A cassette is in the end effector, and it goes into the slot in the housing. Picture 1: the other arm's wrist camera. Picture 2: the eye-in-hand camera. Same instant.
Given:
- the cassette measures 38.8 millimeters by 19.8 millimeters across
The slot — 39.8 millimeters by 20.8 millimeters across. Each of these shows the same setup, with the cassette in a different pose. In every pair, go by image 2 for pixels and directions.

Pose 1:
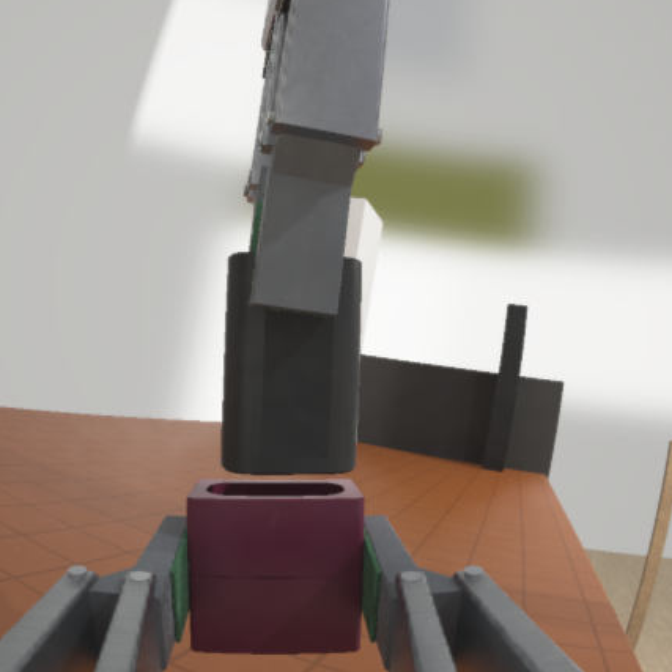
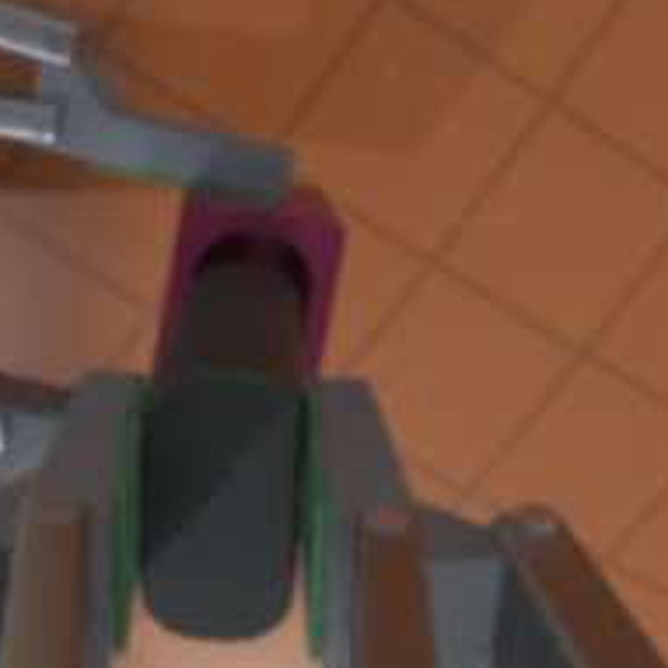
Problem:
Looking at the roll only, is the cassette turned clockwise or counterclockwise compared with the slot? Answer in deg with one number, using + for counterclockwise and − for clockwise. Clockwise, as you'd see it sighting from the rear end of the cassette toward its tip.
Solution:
9
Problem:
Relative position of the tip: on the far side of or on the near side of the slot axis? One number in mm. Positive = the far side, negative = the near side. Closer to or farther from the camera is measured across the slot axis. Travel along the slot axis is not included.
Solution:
3.6
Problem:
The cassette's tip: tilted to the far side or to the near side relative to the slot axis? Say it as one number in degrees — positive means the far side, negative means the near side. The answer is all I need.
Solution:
-1
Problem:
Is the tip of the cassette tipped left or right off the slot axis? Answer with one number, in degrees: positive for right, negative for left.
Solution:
4
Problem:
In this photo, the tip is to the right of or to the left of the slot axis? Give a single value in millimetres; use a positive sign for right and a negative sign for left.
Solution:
-0.6
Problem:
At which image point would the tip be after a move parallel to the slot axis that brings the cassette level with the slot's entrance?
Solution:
[238, 363]

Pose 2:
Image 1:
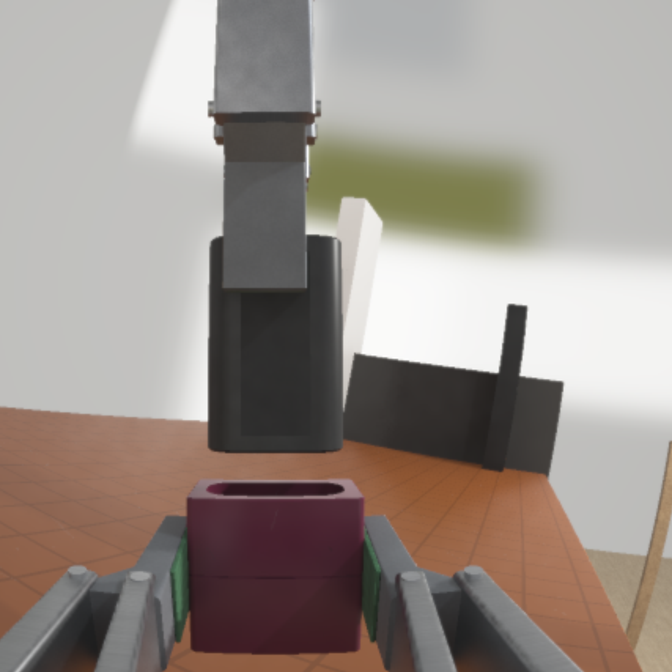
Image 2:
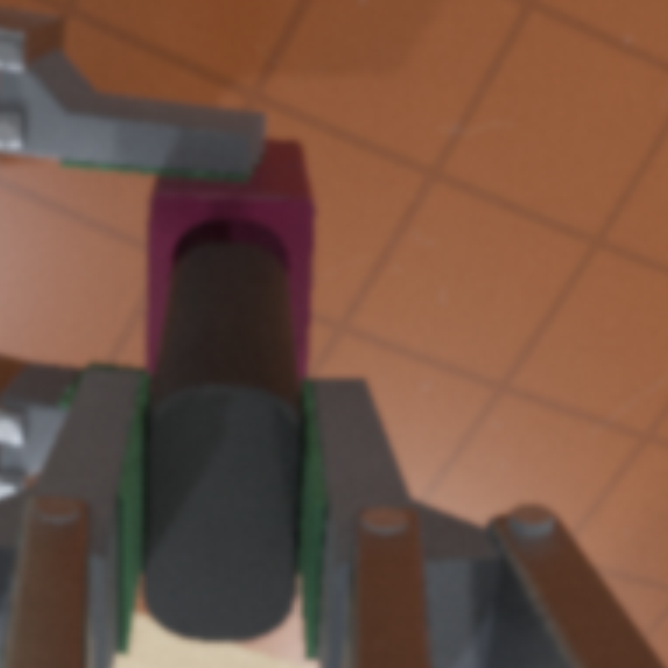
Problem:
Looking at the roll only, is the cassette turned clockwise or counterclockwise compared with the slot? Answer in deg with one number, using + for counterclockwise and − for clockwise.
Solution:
0
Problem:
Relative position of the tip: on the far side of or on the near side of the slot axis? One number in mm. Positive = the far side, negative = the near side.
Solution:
0.0
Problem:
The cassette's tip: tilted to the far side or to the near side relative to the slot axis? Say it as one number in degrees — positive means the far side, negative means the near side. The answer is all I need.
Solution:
0
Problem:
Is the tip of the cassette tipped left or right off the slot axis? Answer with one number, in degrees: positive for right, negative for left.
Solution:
0
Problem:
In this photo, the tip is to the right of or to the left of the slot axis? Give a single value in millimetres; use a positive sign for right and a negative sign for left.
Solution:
0.0
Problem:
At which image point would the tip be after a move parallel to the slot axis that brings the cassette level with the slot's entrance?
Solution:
[228, 324]

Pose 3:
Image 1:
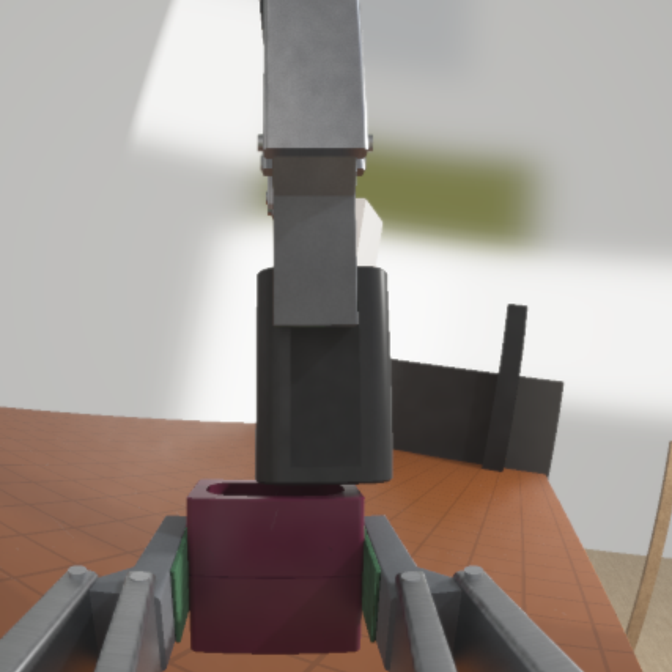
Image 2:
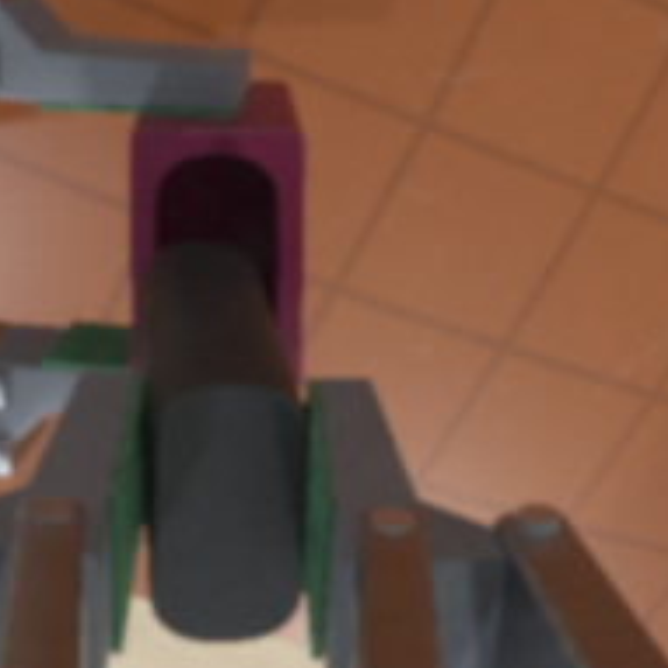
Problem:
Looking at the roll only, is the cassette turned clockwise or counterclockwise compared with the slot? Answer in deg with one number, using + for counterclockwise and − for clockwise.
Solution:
-2
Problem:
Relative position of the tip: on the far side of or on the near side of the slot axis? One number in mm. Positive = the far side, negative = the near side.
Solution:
13.8
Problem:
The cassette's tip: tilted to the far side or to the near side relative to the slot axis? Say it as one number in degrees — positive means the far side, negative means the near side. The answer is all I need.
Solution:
0
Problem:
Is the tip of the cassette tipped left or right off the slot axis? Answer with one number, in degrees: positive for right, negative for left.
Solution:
-5
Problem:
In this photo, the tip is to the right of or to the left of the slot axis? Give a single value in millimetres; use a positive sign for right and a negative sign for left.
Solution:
-2.8
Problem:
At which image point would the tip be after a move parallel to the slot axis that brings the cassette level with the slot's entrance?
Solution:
[197, 342]
